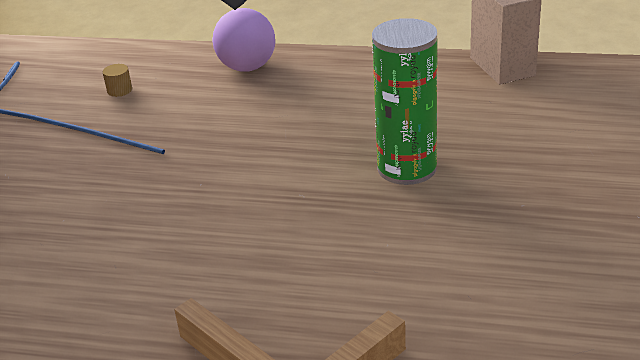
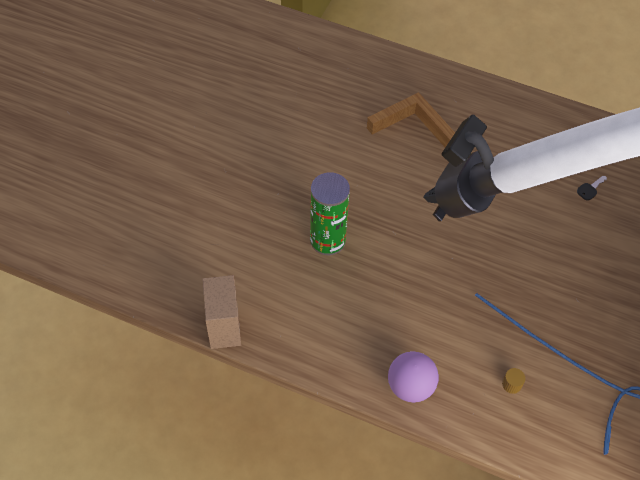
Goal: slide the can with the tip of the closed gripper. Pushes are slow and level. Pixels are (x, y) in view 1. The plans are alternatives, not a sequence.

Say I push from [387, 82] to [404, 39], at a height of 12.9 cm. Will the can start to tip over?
Yes.

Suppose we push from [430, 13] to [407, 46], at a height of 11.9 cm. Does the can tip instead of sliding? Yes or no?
Yes
